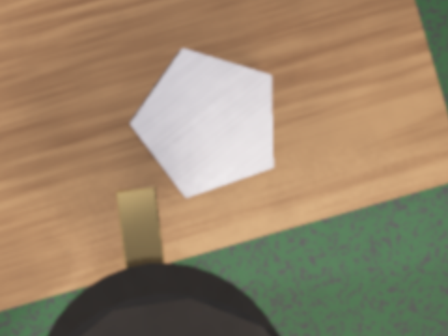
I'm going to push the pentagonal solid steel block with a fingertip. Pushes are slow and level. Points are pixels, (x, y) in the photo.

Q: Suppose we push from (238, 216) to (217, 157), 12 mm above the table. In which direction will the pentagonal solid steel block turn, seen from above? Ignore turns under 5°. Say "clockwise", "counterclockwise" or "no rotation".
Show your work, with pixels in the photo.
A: In the photo, it goes mostly up.
The center of mass is at (205, 121).
The push's line passes through the center of mass.
Pushing up, through the center of mass, slides it with almost no turn.
Answer: no rotation
